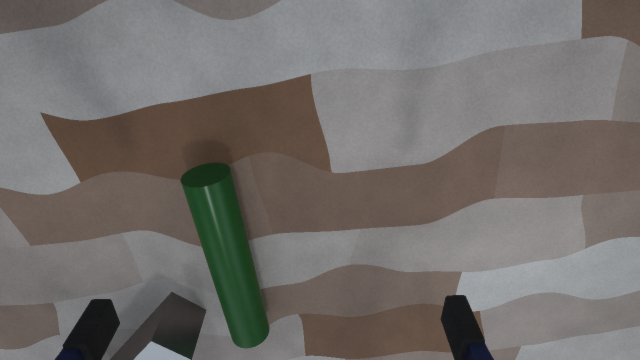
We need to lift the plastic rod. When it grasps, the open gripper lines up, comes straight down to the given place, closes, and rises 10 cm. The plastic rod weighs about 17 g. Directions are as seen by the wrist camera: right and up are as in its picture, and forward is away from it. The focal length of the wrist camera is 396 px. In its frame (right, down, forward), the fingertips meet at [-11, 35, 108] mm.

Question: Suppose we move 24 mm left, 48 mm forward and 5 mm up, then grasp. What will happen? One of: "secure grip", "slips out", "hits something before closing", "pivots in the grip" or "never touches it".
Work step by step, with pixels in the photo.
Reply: Open fingertips: [118, 258] and [345, 255]
Their height above the table: 8 mm
Way in: clear.
The fingers overlap it by 9 mm from their tips.
Width at the pads: 17 mm
Once gripped, the pads press on it about 5° from head-on.
Weight: about 17 g
Center of mass: [231, 263], 3 mm horizontally from the middle of where it's gripped
The pads can hold that.
Answer: secure grip

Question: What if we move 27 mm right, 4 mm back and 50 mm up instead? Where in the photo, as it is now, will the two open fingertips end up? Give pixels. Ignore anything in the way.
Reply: [211, 125] and [548, 122]

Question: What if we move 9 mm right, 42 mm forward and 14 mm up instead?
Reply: [197, 235] and [431, 233]

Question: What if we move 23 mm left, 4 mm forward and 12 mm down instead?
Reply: [43, 347] and [358, 343]

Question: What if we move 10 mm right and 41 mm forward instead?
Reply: [199, 274] and [435, 272]

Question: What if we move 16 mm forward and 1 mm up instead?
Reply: [143, 291] and [426, 288]

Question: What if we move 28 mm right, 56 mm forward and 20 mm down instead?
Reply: [253, 314] and [468, 312]
